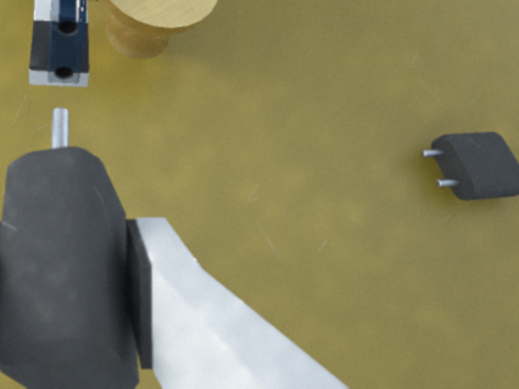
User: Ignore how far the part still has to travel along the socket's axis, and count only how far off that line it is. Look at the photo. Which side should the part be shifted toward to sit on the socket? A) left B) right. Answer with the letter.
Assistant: A
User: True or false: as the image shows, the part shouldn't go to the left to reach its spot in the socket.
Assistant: False
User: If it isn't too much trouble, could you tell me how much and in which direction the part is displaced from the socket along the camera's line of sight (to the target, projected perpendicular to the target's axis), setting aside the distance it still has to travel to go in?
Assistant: 8.4 mm away from the camera
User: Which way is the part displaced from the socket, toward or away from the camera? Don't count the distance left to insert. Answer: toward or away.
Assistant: away
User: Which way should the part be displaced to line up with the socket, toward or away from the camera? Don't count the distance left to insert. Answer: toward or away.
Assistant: toward
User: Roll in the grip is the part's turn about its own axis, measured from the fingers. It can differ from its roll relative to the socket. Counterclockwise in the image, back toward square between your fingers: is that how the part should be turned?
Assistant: No
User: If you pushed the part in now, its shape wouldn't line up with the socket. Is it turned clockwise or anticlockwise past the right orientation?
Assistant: It's turned anticlockwise past it.
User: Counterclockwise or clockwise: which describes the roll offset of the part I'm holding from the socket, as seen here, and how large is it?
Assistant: Counterclockwise, 20°.
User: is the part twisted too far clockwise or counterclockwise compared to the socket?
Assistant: counterclockwise
